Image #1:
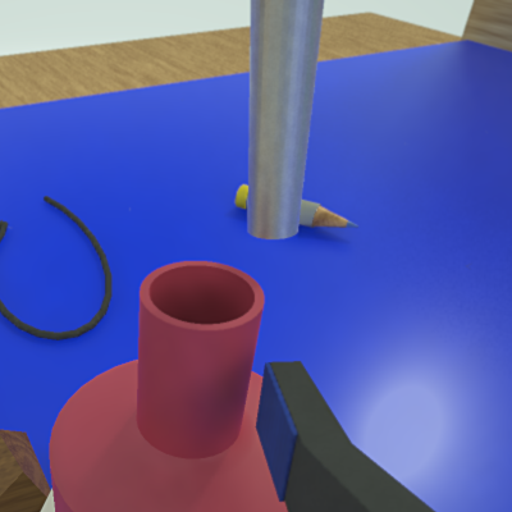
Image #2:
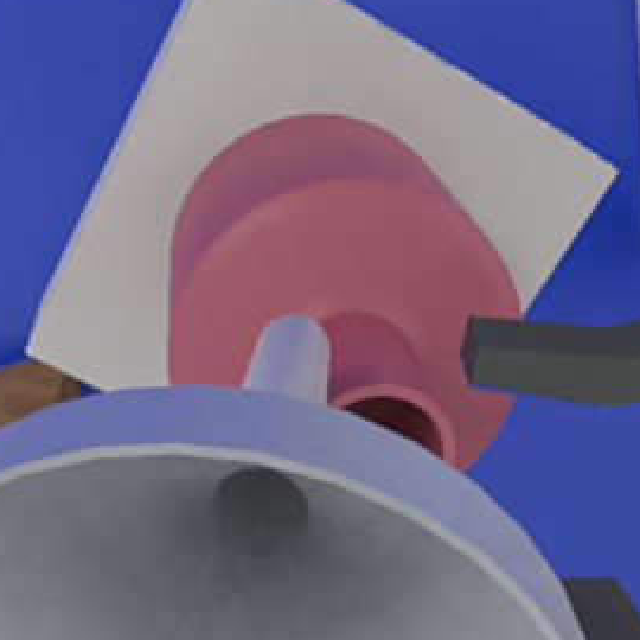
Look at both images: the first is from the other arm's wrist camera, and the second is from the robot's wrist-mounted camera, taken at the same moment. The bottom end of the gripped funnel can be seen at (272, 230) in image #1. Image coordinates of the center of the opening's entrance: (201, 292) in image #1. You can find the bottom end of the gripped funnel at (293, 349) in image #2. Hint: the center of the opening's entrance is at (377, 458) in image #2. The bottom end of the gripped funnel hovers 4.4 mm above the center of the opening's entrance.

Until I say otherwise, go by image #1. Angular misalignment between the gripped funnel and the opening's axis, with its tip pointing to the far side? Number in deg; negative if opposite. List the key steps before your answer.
If it were straight, the gripped funnel would be seen about 63° from end-on
It's seen about 70° from end-on
Its rear end leans 70 - 63 = 7° to the far side, so its tip points to the near side
So: -7
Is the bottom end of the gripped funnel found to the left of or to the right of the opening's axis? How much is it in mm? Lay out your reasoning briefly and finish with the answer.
Tip at (272, 230), opening at (201, 292)
Gap along the axis ≈ 4.4 mm
Pushed straight in, it lands at (269, 248)
Its miss has a component of 60.6 px right
Scale that way ≈ 4.82 px/mm
Offset = 60.6 / 4.82 = 12.6 mm
So: 12.6 mm right
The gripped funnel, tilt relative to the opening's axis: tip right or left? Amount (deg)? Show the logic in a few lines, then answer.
Tip at (272, 230)
30 mm back along its center line: (282, 78)
If it were straight, that would be at (298, 83)
The difference has a component of 16.6 px left
At about 5.47 px/mm, that's 16.6 / 5.47 = 3.0 mm
Its rear end leans asin(3.0 / 30) = 6° that way, so its tip points right
So: 6° right
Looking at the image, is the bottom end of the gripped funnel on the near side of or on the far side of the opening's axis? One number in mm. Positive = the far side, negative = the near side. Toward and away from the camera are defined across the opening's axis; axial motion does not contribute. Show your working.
Image #1: tip at (272, 230), opening at (201, 292)
Image #2: tip at (293, 349), opening at (377, 458)
Let g be the gap along the axis, d the offset away from image #1's camera, and s the offset to the right in image #1
s ≈ 12.6 mm
In image #1 it looks 14.7 mm out along the axis: 0.84 g + 0.55 d - 0.03 s = 14.7
In image #2 it looks -19.1 mm out along the axis: 0.43 g - 0.61 d - 0.66 s = -19.1
Solving: g = 4.4 mm, d = 20.8 mm
So: 20.8
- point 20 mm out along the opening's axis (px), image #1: (211, 198)
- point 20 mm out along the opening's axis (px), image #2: (396, 515)
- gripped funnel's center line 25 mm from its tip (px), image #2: (278, 421)
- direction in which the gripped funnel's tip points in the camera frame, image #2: [0.13, -0.54, 0.83]
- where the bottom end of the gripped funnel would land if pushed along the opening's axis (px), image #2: (291, 339)
